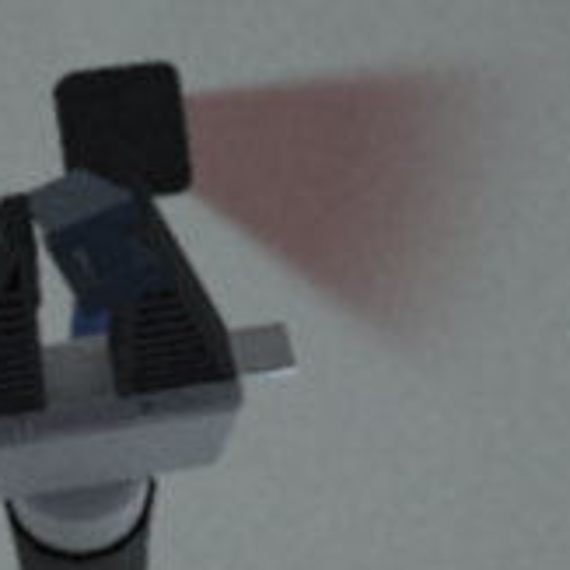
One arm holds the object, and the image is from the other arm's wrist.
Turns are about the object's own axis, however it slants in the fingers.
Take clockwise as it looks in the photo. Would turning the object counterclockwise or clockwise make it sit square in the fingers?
Clockwise

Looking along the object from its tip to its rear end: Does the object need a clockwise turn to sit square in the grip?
Yes
